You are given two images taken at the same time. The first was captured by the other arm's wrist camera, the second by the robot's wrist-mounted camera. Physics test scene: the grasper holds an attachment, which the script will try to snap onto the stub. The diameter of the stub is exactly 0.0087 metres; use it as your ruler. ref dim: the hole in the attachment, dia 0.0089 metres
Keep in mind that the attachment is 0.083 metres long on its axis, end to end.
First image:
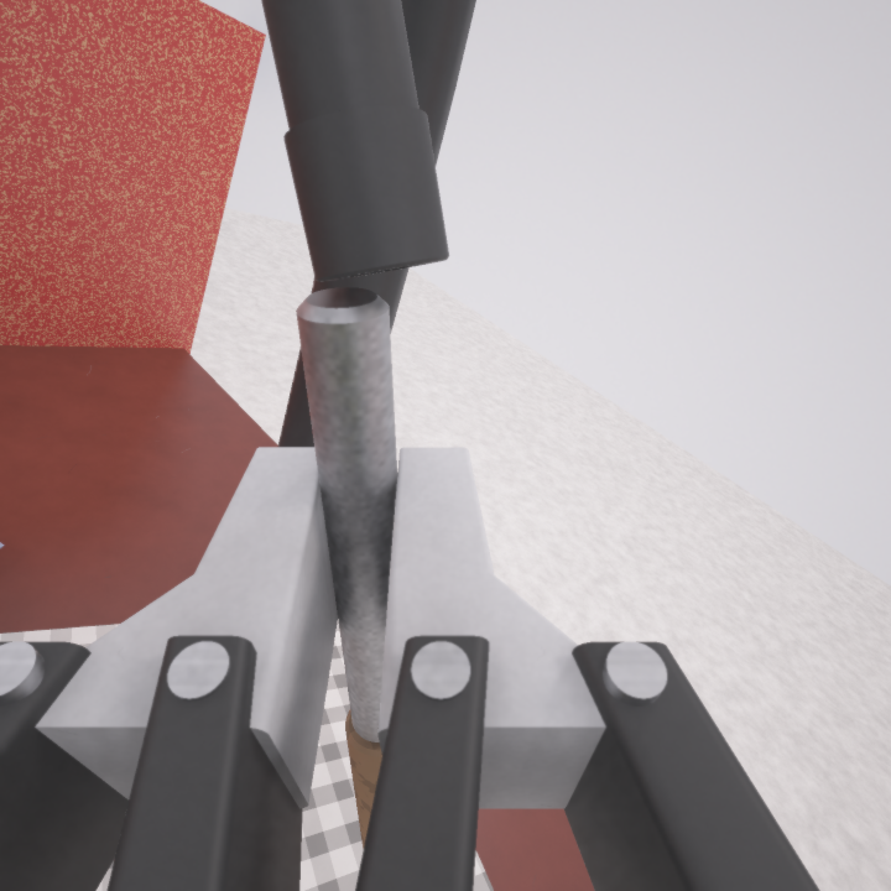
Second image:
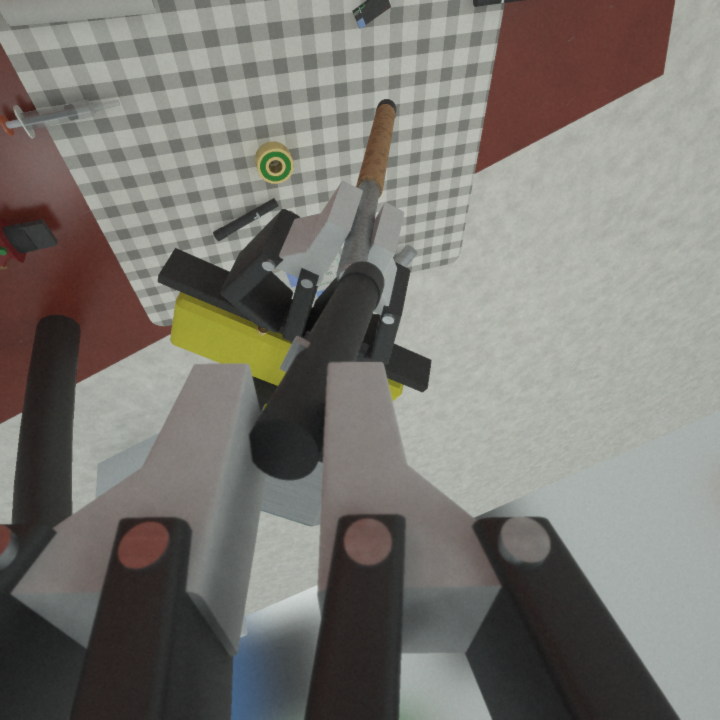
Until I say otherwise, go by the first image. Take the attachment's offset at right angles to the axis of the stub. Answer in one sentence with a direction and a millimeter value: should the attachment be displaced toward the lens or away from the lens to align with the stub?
It should be displaced 1.5 mm toward the lens.
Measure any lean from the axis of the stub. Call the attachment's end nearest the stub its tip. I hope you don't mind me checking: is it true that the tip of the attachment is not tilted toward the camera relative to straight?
No
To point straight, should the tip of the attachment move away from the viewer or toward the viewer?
away
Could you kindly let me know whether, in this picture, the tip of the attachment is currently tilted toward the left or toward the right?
The tip is tilted toward the right.
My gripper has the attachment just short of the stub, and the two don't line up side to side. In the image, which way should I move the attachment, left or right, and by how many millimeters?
Left, 4.0 mm
